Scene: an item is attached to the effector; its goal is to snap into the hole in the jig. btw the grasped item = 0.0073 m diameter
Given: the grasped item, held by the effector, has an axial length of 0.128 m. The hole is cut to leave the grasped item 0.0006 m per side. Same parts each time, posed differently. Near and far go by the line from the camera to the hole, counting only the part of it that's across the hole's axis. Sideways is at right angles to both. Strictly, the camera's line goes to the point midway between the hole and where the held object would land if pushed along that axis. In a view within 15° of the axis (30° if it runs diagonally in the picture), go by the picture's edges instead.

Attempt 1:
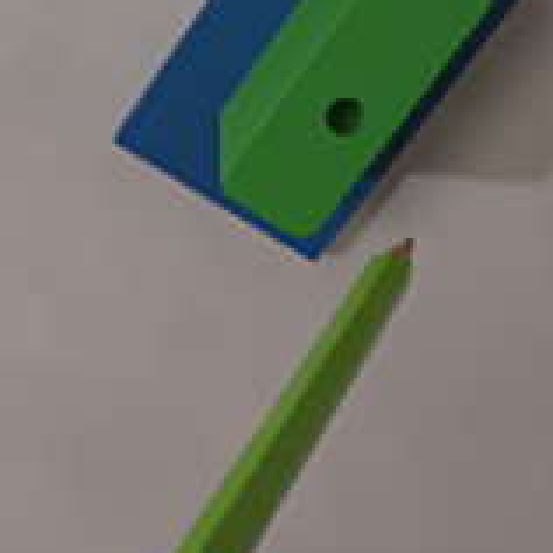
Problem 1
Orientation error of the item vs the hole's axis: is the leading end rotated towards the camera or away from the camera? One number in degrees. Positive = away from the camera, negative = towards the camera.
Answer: 8

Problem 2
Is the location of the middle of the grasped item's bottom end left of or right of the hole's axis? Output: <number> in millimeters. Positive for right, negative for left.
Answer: 5.6

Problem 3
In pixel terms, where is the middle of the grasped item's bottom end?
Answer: (410, 239)

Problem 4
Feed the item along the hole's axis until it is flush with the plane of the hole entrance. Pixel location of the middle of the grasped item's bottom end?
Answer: (368, 97)

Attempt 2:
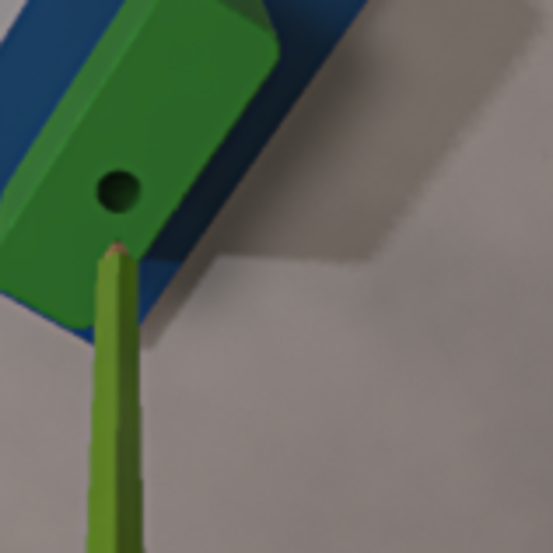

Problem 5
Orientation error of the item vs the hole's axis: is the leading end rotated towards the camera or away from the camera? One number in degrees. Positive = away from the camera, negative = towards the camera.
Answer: 0

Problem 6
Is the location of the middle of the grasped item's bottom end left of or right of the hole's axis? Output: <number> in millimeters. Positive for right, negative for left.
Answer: 0.0

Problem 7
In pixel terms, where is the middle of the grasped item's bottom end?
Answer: (118, 241)

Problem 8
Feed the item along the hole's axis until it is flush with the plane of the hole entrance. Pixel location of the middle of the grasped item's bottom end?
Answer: (118, 192)

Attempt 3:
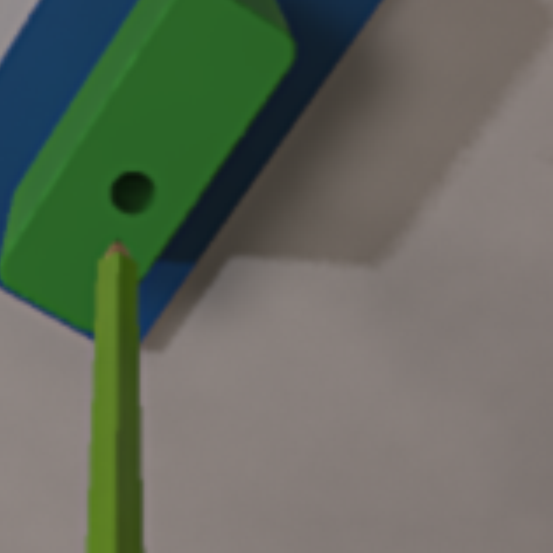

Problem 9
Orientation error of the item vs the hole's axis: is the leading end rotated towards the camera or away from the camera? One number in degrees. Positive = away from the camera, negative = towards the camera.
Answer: 0

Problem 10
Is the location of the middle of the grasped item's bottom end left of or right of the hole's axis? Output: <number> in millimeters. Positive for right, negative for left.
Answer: -2.6

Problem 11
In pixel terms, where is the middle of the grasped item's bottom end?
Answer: (118, 241)

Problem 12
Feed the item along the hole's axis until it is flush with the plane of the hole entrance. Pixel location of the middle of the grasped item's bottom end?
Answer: (118, 196)

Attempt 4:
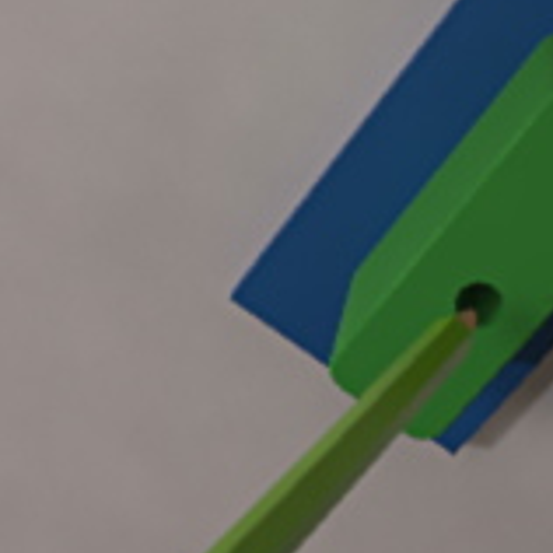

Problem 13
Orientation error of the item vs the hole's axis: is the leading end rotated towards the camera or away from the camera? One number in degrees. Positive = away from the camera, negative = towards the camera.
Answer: 5

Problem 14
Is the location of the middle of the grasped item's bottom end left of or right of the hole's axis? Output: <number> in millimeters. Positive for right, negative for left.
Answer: -0.5

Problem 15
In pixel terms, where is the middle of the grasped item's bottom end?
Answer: (475, 310)

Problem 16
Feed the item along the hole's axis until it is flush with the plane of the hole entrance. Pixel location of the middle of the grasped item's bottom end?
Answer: (477, 289)

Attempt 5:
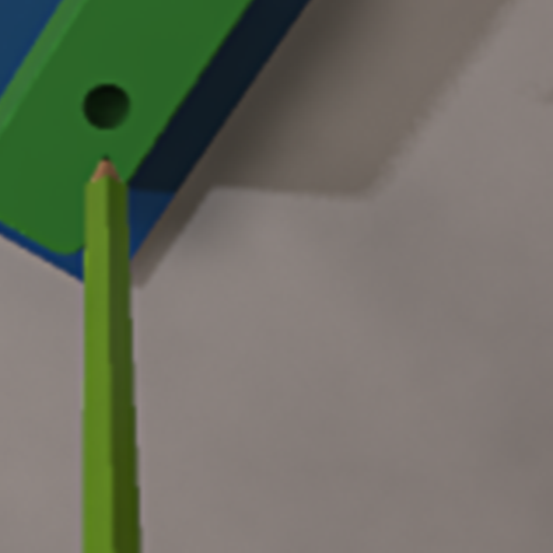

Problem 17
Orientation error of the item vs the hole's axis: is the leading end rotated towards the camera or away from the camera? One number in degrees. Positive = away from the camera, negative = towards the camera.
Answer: -8

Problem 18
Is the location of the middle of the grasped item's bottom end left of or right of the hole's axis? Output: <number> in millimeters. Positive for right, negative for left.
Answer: 0.3

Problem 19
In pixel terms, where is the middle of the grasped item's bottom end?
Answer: (106, 157)

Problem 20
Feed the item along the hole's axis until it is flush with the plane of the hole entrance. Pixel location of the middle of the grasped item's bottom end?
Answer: (107, 122)

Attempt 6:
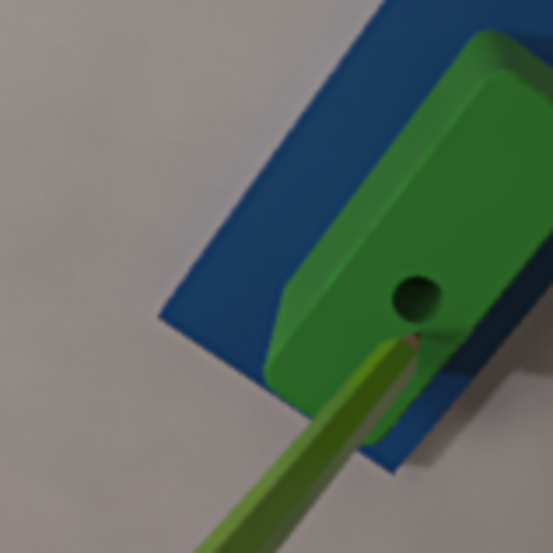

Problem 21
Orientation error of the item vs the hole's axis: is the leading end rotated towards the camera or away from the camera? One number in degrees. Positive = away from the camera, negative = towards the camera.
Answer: 5

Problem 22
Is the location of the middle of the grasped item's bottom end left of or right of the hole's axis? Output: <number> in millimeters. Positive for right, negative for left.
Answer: 0.0

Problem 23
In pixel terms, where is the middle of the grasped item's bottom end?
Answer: (417, 334)

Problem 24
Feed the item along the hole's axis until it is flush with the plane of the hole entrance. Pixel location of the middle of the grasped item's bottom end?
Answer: (417, 333)

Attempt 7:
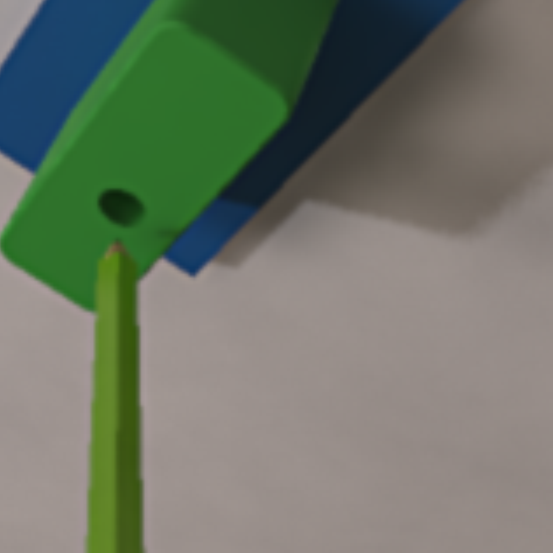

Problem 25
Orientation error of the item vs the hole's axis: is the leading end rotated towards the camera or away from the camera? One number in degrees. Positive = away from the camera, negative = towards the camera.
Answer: 28

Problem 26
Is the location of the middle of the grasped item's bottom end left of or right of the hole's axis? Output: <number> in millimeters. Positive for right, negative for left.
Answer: 1.9

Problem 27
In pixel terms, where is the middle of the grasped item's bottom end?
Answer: (118, 241)

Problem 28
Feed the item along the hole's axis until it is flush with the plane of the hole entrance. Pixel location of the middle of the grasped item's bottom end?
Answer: (125, 225)

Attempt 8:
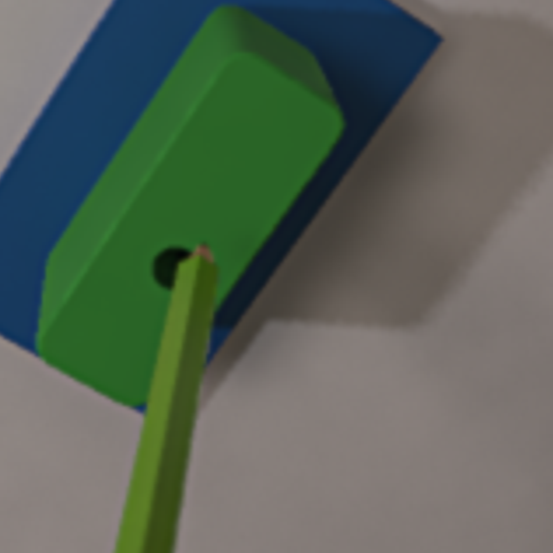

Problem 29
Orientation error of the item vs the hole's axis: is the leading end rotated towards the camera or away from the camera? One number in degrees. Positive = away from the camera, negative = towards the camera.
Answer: 1

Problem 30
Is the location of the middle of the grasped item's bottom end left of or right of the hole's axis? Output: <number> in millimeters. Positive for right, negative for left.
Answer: 5.4

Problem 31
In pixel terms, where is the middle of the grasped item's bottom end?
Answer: (204, 244)

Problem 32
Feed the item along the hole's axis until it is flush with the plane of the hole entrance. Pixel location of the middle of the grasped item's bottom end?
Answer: (201, 220)
